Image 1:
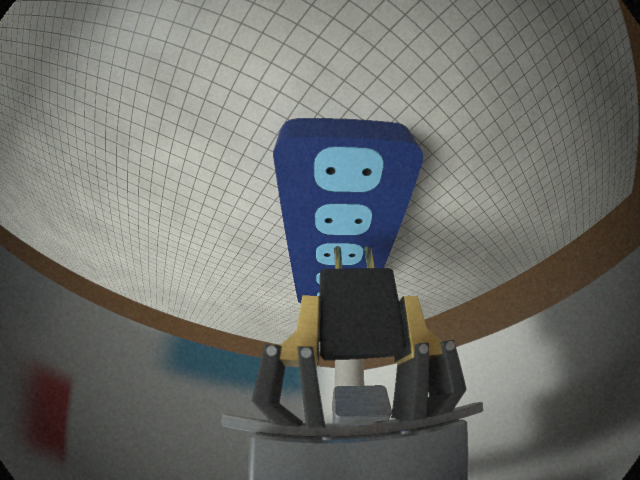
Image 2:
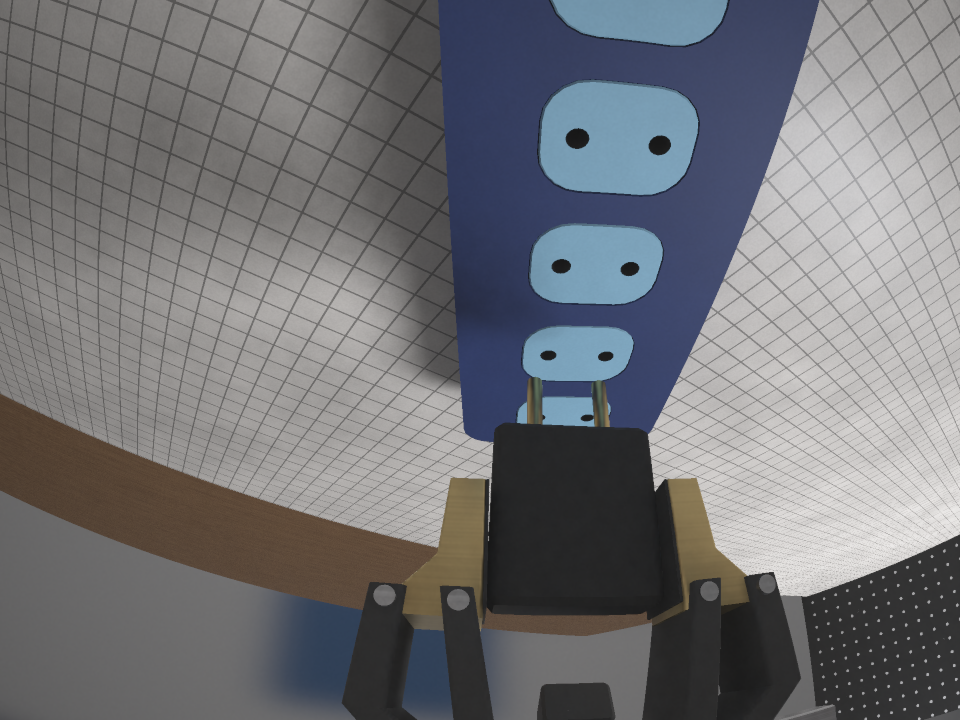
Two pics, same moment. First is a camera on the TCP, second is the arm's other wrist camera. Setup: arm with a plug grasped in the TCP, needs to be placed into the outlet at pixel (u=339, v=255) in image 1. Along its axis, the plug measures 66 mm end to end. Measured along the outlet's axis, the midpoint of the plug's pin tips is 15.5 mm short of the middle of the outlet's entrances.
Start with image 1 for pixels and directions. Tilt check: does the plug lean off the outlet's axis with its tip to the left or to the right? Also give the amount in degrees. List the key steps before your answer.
Tip at (352, 247)
50 mm back along its center line: (360, 326)
If it were straight, that would be at (357, 326)
The difference has a component of 3.0 px to the right
At about 1.95 px/mm, that's 3.0 / 1.95 = 1.5 mm
Its rear end leans asin(1.5 / 50) = 2° that way, so its tip points to the left
Final answer: 2 degrees left
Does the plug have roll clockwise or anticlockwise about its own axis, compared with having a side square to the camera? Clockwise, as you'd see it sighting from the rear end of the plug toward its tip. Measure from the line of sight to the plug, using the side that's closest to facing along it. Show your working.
Across its tip, its midline runs from (334, 247) to (371, 247)
Square to the camera, that would run from (334, 250) to (371, 245)
So it's rolled about 12° clockwise
Final answer: clockwise
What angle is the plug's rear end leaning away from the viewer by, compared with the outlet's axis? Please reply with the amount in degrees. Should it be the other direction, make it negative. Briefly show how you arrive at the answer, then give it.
Tip at (352, 247)
50 mm back along its center line: (360, 326)
If it were straight, that would be at (357, 326)
The difference has a component of 0.1 px toward the viewer
At about 0.57 px/mm, that's 0.1 / 0.57 = 0.2 mm
Its rear end leans asin(0.2 / 50) = 0° that way
Final answer: 0
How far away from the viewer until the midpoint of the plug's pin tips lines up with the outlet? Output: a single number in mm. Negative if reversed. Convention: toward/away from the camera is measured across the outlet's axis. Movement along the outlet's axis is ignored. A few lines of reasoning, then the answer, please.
Image 1: tip at (352, 247), outlet at (339, 255)
Image 2: tip at (566, 381), outlet at (596, 267)
Let g be the gap along the axis, d the offset away from image 1's camera, and s the offset to the right in image 1
s ≈ 9.2 mm
In image 1 it looks -4.3 mm out along the axis: 0.83 g + 0.56 d - 0.02 s = -4.3
In image 2 it looks 31.2 mm out along the axis: 0.68 g - 0.72 d - 0.13 s = 31.2
Solving: g = 15.5 mm, d = -30.3 mm
Final answer: 30.3
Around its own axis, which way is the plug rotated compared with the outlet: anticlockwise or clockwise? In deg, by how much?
1 degree clockwise
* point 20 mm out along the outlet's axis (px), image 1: (340, 278)
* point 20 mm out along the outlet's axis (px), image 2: (606, 322)
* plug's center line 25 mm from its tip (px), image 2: (570, 458)
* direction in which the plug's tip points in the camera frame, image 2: [0.05, -0.79, 0.61]
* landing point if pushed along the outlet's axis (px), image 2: (563, 341)
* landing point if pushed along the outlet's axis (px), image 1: (351, 228)
